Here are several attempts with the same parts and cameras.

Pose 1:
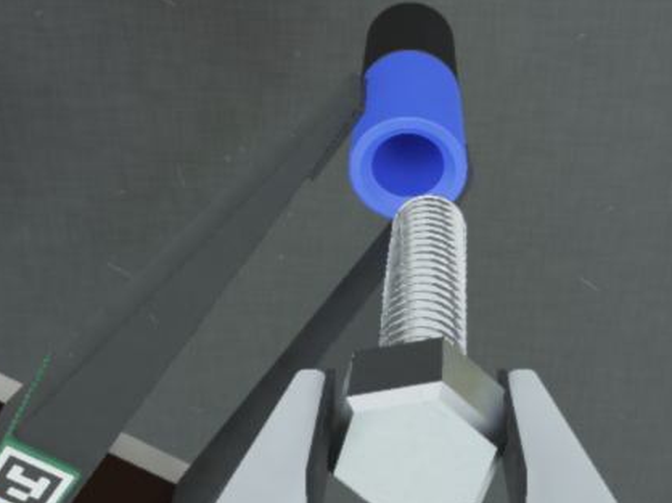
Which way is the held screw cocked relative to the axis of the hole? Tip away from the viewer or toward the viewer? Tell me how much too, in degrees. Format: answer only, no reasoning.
away, 1 degree

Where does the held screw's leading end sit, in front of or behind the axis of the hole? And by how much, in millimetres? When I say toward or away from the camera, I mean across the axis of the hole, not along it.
behind, 2.4 mm

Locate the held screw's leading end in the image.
[429, 224]

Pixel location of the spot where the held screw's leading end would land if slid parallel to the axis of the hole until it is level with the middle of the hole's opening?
[428, 182]

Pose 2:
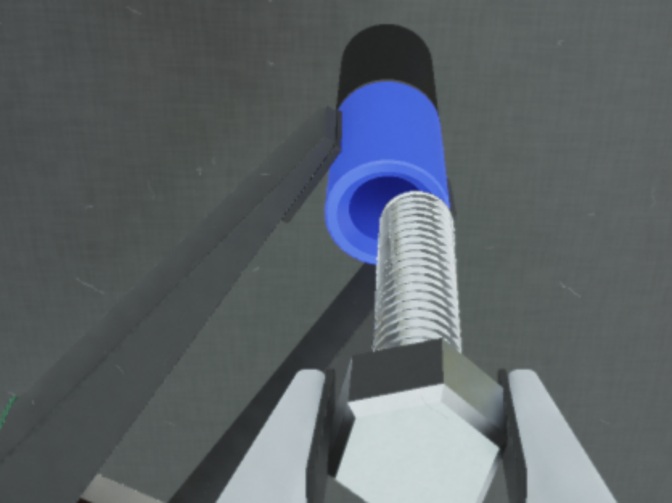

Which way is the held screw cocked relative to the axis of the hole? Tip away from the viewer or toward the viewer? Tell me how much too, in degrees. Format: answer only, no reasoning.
away, 1 degree

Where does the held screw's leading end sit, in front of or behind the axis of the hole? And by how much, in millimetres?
in front, 0.7 mm

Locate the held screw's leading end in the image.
[416, 220]

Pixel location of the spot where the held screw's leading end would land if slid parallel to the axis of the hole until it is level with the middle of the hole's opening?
[416, 211]

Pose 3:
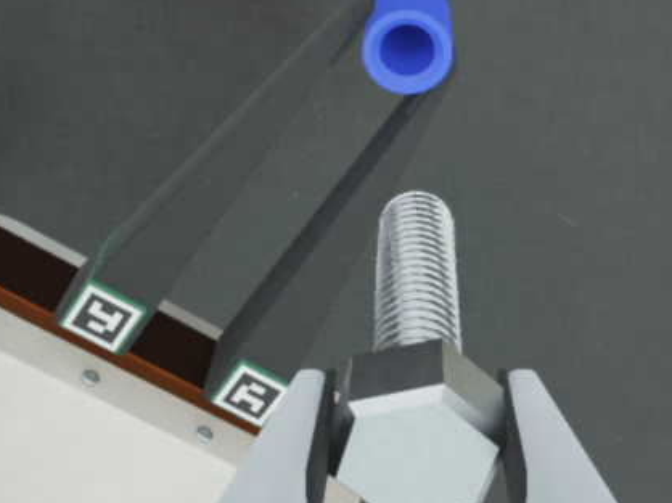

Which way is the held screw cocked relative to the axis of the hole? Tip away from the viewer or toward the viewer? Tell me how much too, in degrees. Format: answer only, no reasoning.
0 degrees

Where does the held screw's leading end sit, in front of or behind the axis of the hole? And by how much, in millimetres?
behind, 2.2 mm

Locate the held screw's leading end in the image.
[416, 220]

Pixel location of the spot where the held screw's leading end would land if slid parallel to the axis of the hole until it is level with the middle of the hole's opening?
[416, 62]

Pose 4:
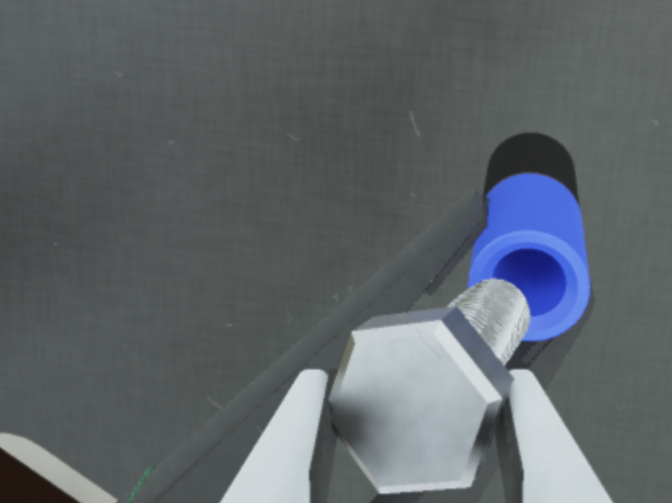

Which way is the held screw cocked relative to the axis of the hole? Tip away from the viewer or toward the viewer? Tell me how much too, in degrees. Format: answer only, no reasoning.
away, 14 degrees

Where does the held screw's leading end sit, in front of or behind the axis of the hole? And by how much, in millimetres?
behind, 1.9 mm

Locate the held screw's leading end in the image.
[495, 313]

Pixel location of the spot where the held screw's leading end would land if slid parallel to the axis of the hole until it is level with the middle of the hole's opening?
[497, 295]

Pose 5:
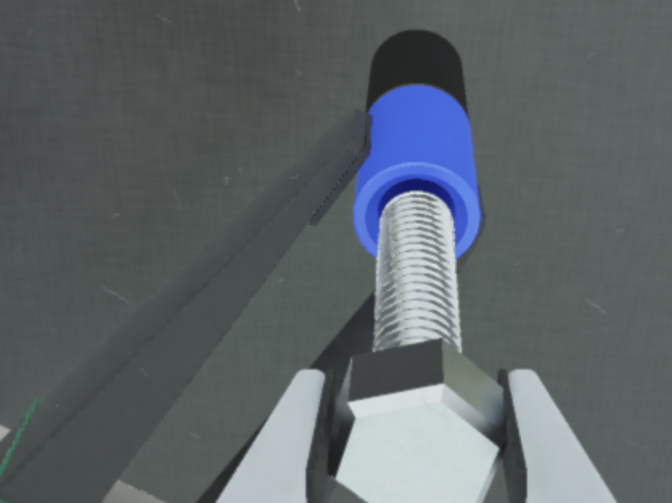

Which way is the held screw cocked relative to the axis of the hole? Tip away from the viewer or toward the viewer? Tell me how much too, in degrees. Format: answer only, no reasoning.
0 degrees

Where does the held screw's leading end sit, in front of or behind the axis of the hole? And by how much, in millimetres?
0.0 mm

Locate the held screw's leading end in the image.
[416, 220]

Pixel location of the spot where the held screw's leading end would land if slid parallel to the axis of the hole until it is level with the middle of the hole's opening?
[416, 219]

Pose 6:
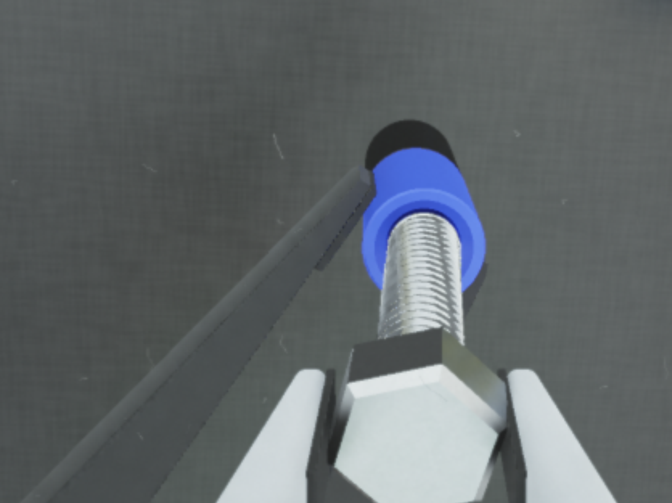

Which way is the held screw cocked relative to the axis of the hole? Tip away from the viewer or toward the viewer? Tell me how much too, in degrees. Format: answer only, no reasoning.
toward, 7 degrees

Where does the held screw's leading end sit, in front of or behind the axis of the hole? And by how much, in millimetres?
in front, 1.8 mm

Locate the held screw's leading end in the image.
[424, 244]

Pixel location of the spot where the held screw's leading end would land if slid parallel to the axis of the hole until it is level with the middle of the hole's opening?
[423, 238]

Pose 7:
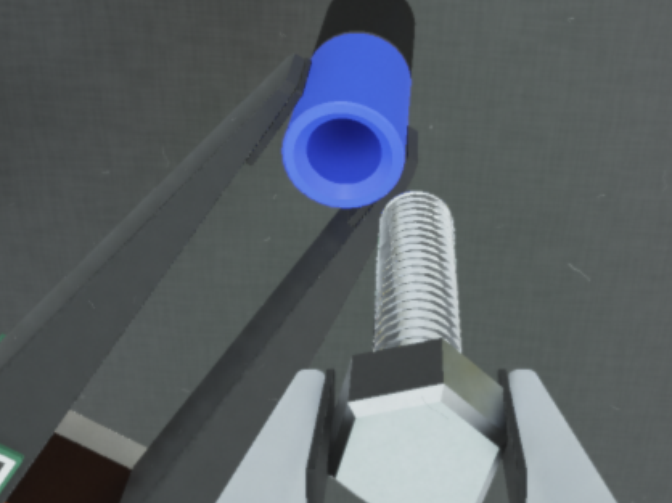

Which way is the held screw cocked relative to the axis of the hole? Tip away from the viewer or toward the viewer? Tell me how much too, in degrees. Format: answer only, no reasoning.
away, 1 degree

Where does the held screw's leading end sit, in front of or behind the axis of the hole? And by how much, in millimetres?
behind, 4.7 mm

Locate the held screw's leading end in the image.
[416, 220]

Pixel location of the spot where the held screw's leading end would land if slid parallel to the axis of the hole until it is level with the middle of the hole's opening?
[418, 190]

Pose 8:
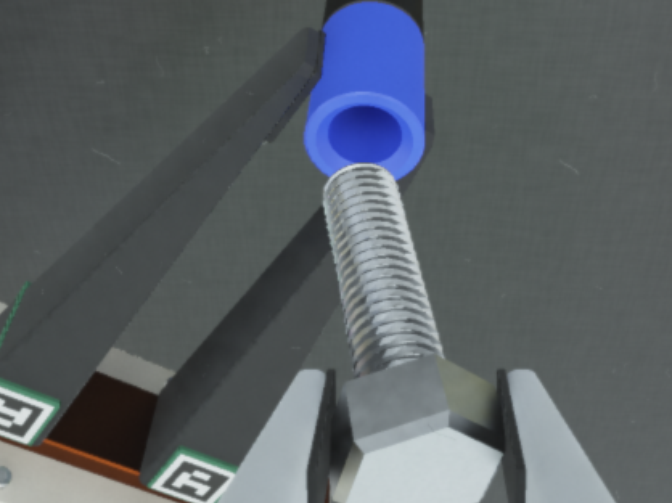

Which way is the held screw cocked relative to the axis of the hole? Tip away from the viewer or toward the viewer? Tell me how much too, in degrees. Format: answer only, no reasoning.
away, 1 degree

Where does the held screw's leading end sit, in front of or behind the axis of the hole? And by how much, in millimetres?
in front, 2.0 mm

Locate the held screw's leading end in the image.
[359, 189]

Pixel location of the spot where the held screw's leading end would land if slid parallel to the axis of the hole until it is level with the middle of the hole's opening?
[363, 132]
